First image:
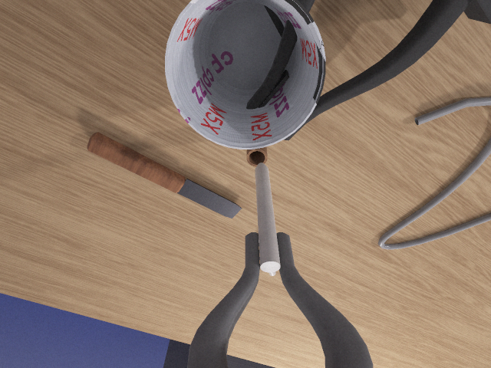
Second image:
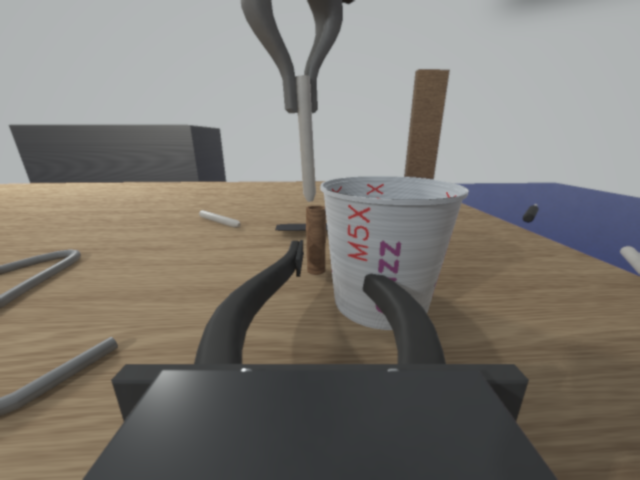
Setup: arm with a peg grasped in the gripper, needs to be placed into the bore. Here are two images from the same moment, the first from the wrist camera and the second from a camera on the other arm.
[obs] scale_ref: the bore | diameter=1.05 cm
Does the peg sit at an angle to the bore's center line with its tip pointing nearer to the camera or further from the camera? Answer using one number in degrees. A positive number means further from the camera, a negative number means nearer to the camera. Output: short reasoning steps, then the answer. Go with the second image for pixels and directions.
If it were straight, the peg would be seen about 78° from end-on
It's seen about 78° from end-on
Its tail end leans 78 - 78 = 0°
Final answer: 0
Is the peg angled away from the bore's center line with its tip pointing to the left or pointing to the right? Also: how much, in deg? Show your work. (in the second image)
Tip at [310, 201]
50 mm back along its center line: [305, 120]
If it were straight, that would be at [309, 120]
The difference has a component of 4.0 px to the left
At about 1.64 px/mm, that's 4.0 / 1.64 = 2.4 mm
Its tail end leans asin(2.4 / 50) = 3° that way, so its tip points to the right
Final answer: 3 degrees right
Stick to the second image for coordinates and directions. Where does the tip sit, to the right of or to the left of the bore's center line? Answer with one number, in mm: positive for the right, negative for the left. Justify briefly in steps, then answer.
Tip at [310, 201], bore at [315, 207]
Gap along the axis ≈ 4.4 mm
Pushed straight in, it lands at [310, 207]
Its miss has a component of 5.7 px to the left
Scale that way ≈ 1.47 px/mm
Offset = 5.7 / 1.47 = 3.9 mm
Final answer: -3.9
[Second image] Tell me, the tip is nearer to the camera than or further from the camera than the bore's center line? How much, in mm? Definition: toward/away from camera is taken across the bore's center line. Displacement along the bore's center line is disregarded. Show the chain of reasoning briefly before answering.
The second image: tip at [310, 201], bore at [315, 207]
The first image: tip at [261, 165], bore at [256, 158]
Let g be the gap along the axis, d the offset away from the second image's camera, and s the offset to the right in the second image
s ≈ -3.9 mm
In the second image it looks 4.4 mm out along the axis: 0.97 g + 0.24 d = 4.4
In the first image it looks 2.7 mm across the axis (right is positive): -0.62 d - 0.79 s = 2.7
Solving: g = 4.4 mm, d = 0.6 mm
Final answer: 0.6 mm further
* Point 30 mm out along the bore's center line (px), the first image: [257, 187]
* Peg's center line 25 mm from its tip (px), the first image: [263, 191]
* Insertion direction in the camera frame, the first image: [0.03, -0.62, 0.78]
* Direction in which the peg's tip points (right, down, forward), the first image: [-0.01, -0.65, 0.76]
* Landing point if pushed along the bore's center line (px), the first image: [261, 161]
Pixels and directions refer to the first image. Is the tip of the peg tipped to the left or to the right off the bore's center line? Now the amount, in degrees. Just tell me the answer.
2 degrees left
